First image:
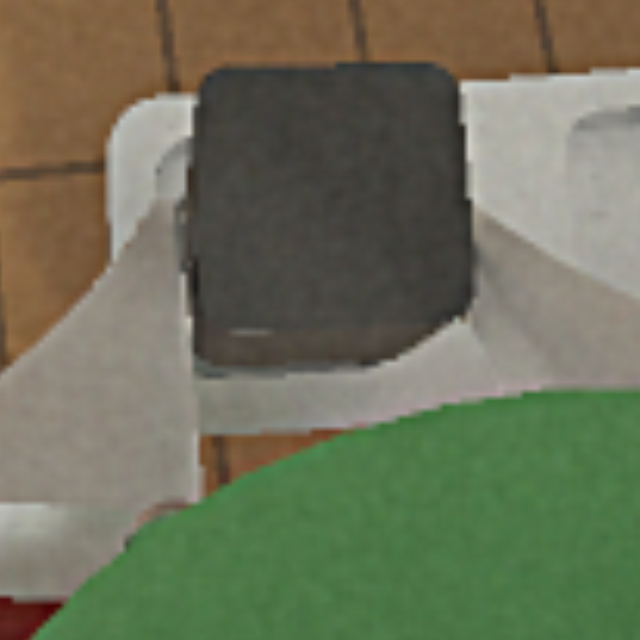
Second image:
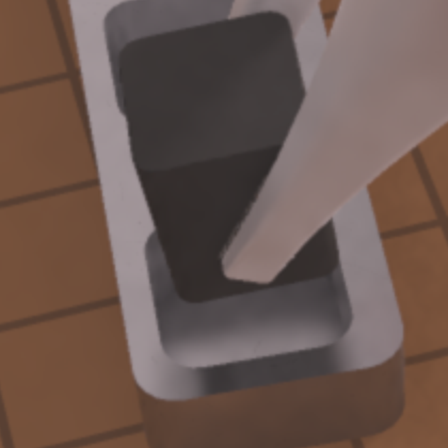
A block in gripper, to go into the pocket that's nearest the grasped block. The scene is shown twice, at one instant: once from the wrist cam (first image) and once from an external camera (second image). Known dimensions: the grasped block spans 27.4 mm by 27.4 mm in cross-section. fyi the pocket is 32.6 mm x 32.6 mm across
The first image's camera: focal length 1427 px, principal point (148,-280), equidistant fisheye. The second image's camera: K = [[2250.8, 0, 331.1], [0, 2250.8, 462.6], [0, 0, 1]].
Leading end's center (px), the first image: (300,254)
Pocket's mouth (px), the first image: (282,251)
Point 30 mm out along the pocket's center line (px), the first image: (315,230)
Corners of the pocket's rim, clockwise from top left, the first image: (153,135), (395,124), (412,364), (161,380)
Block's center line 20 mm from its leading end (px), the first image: (318,221)
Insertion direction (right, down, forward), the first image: [-0.03, 0.44, 0.90]
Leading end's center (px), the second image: (249,225)
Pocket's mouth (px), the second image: (247,282)
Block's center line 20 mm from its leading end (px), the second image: (228,148)
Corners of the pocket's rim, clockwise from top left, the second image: (139,226), (323,195), (359,339), (166,373)
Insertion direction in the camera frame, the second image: [0.04, 0.57, 0.82]
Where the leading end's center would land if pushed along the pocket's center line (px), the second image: (255,278)
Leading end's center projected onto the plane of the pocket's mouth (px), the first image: (285,262)
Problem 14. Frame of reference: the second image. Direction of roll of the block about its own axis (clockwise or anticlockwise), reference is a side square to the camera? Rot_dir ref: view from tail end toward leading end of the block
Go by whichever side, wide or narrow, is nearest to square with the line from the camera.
Clockwise
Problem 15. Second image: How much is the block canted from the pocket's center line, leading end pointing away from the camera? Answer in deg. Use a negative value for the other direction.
+2
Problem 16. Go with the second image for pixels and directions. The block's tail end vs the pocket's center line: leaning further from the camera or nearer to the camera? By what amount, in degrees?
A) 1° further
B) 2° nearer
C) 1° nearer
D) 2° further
B
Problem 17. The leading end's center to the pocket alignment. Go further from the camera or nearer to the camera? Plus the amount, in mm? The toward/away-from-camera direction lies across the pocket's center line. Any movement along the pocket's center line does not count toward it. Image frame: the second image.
0.5 mm nearer
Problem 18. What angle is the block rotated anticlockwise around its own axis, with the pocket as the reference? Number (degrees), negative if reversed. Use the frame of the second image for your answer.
-2
